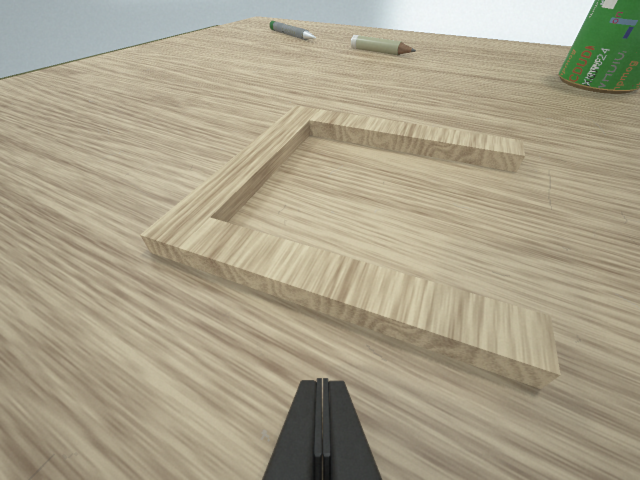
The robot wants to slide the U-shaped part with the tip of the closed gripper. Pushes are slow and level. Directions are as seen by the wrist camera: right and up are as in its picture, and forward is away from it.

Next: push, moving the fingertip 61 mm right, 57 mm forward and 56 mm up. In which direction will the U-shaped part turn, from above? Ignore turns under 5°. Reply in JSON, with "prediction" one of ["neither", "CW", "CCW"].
{"prediction": "CCW"}
